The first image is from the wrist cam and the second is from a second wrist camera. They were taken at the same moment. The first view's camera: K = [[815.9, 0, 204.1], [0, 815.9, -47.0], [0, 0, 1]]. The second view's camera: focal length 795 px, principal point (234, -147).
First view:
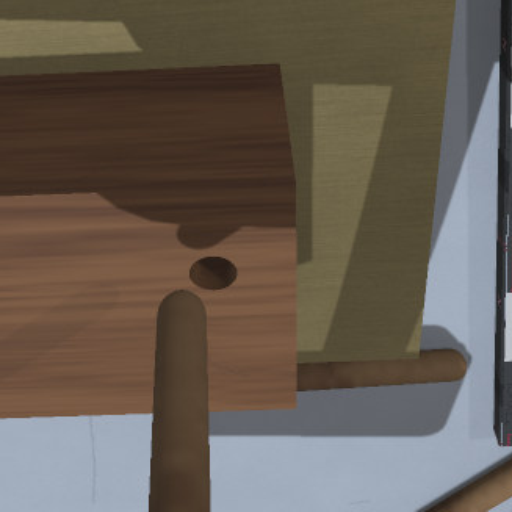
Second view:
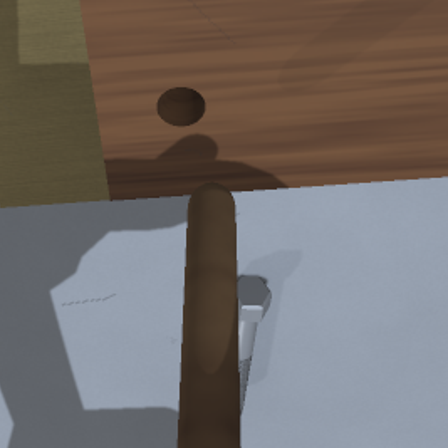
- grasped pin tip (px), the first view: (181, 297)
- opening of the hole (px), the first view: (213, 273)
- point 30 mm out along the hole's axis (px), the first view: (215, 494)
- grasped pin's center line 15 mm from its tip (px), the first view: (180, 403)
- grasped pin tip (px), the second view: (211, 189)
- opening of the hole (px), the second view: (181, 107)
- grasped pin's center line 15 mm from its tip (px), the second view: (210, 293)
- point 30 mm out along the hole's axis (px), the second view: (173, 297)
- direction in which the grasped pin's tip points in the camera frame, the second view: [-0.02, -0.43, 0.90]
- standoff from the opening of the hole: 9.1 mm
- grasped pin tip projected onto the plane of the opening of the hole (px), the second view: (211, 141)
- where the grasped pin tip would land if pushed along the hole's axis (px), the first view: (183, 242)
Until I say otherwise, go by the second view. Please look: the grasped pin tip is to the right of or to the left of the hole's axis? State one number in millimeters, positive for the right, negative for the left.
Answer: +4.4
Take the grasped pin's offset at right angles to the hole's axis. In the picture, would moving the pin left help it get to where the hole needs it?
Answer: Yes
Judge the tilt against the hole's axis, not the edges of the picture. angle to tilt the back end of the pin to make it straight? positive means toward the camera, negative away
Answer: +3°
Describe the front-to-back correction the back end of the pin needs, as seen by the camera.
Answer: Leaning toward the camera
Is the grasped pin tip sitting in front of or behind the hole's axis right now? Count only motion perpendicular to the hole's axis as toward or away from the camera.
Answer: behind
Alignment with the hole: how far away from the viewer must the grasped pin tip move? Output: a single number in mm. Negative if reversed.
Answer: -6.1
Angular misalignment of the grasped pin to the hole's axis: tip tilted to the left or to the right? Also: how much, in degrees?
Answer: right, 1°
